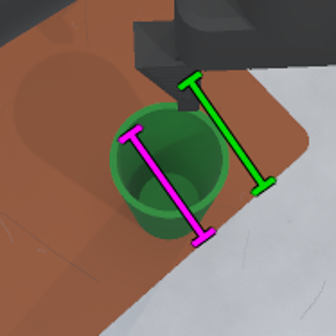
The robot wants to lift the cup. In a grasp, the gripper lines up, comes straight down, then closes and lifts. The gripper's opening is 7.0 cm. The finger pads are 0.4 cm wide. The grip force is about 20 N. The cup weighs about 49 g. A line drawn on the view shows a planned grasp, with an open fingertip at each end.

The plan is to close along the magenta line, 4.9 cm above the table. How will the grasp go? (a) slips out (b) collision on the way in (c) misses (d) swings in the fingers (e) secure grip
e
